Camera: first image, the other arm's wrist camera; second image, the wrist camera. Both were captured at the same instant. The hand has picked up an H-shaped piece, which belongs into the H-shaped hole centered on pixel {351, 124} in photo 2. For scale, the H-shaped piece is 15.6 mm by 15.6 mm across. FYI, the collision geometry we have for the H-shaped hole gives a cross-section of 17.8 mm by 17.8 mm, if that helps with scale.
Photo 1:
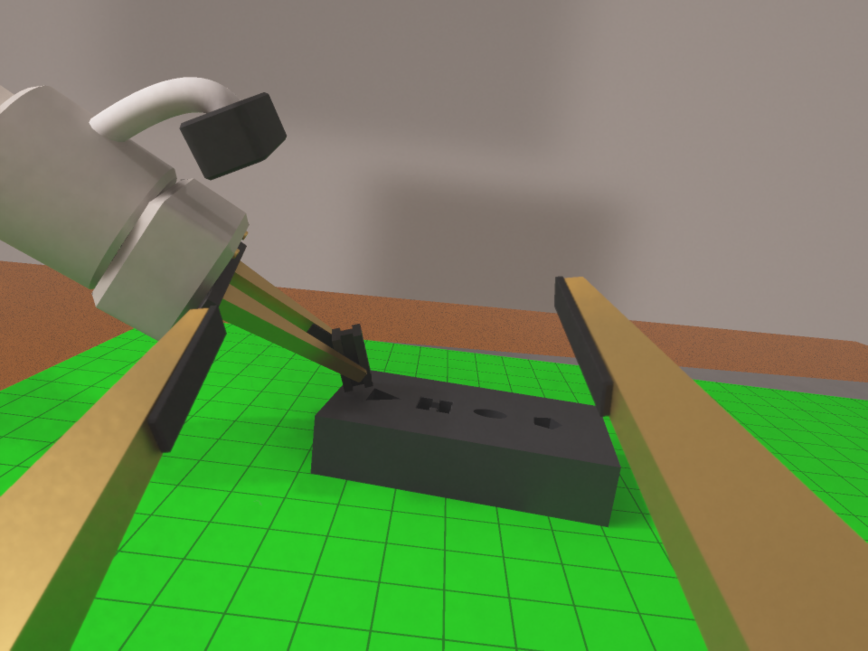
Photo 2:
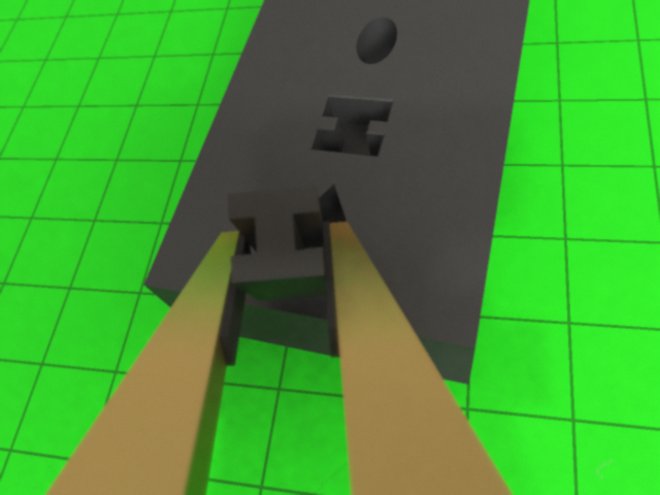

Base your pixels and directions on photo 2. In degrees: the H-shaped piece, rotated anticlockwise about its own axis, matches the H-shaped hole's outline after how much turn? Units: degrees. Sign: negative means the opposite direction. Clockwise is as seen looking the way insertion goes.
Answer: -18
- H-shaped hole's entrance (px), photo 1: (434, 404)
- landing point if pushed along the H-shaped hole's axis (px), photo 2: (296, 272)
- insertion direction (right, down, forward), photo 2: [0.18, 0.44, 0.88]
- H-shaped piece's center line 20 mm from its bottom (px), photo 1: (350, 350)
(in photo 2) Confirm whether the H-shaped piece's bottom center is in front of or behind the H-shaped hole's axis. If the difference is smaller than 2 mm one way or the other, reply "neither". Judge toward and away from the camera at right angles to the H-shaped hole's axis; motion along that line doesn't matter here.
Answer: in front
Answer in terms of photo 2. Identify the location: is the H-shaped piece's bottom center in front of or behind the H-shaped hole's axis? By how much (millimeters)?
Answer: in front, 36 mm
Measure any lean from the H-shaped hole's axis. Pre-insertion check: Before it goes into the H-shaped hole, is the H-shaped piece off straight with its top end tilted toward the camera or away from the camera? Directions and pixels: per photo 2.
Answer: Its top end is tilted 18° toward the camera.
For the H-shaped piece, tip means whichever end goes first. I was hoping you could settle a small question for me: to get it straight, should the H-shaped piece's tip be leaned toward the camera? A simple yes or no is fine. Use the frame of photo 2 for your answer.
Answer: Yes
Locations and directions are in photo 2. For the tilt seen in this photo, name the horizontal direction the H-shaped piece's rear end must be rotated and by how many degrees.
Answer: Left, 4°
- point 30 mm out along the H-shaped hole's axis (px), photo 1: (441, 351)
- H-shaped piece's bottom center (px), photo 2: (291, 263)
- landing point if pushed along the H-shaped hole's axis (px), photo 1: (357, 390)
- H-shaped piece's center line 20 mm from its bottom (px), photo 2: (281, 246)
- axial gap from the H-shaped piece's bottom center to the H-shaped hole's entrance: 4 mm
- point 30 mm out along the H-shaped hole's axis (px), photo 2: (331, 33)
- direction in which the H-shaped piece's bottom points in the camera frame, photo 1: [0.15, 0.90, 0.41]
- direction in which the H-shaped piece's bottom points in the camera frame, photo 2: [0.02, 0.18, 0.98]
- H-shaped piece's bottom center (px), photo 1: (358, 382)
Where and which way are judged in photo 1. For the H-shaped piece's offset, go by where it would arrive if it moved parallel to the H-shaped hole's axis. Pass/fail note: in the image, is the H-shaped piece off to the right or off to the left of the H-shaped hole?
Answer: Off to the left
